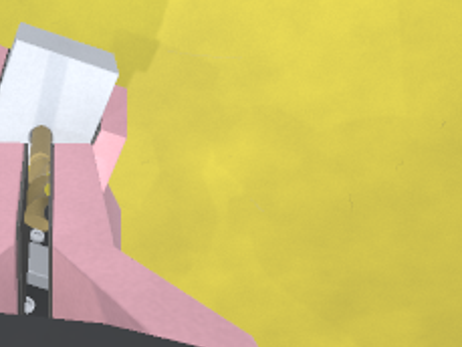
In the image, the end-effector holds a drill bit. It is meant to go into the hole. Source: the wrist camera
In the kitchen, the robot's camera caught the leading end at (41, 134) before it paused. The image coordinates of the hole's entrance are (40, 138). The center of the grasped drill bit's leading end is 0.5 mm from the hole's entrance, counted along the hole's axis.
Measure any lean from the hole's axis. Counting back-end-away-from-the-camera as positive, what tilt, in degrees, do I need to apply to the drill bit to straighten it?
11 degrees
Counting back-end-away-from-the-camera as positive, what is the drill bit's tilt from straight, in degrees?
-11 degrees
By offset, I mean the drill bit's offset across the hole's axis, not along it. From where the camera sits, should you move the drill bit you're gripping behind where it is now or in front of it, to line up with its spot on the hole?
Behind
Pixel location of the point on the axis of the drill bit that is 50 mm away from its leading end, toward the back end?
(38, 198)
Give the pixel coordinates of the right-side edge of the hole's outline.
(52, 139)
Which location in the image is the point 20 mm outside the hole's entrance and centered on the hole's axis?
(38, 174)
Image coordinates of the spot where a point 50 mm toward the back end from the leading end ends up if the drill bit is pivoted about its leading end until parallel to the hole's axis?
(35, 246)
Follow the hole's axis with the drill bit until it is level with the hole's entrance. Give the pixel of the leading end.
(41, 133)
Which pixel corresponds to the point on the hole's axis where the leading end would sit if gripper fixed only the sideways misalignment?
(40, 139)
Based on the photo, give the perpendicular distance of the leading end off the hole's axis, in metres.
0.0013 m
